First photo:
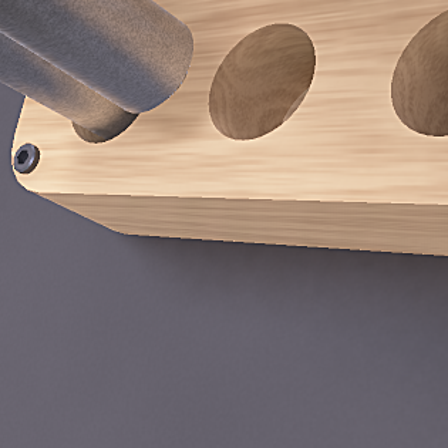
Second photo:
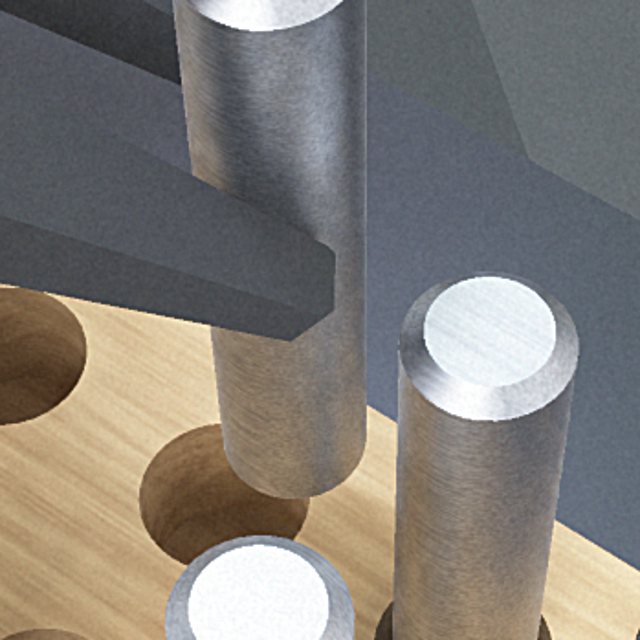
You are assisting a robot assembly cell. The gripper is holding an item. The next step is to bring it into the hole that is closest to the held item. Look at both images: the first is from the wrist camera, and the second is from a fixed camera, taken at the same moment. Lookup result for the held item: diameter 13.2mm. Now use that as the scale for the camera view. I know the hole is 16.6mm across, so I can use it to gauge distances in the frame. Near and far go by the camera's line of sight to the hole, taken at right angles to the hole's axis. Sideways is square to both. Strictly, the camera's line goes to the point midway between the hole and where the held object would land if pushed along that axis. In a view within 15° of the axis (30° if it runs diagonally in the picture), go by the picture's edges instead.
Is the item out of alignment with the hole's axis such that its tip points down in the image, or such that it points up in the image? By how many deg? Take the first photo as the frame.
down, 1 deg
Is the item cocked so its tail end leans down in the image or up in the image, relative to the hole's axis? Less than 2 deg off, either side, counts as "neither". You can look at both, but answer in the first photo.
neither
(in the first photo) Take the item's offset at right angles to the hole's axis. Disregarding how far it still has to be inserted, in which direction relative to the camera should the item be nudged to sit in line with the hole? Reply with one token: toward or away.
toward
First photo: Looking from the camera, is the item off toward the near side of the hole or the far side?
Far side
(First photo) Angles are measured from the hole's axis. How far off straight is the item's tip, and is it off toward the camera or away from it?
2°, toward the camera
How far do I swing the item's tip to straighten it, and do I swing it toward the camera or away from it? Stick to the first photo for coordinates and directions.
2°, away from the camera
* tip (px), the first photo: (161, 72)
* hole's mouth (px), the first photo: (259, 81)
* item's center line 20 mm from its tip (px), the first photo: (59, 3)
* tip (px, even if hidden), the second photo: (295, 444)
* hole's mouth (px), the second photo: (224, 496)
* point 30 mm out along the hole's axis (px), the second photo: (206, 324)
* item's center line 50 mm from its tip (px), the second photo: (276, 122)
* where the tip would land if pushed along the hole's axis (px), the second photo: (298, 508)
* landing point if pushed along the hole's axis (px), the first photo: (214, 106)
